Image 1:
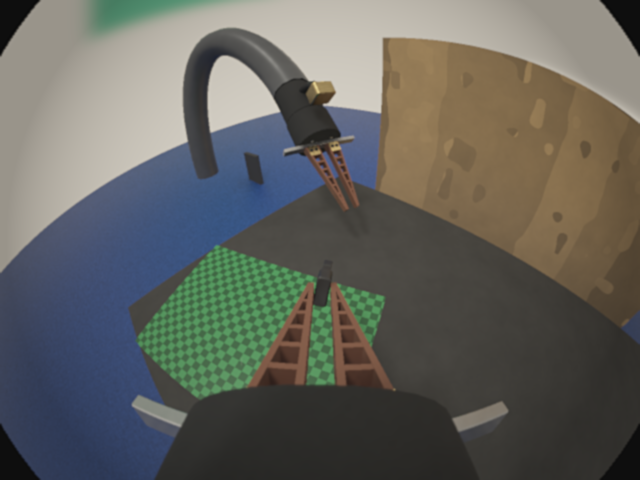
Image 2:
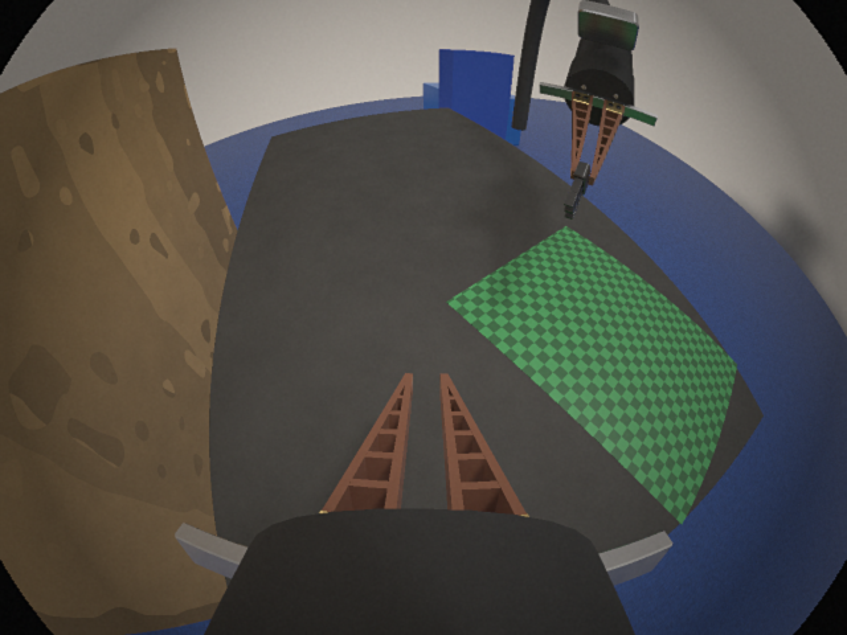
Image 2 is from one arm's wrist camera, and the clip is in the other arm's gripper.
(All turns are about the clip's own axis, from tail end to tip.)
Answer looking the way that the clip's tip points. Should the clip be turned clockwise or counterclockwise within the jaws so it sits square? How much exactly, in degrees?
9° counterclockwise

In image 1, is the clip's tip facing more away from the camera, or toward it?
Away
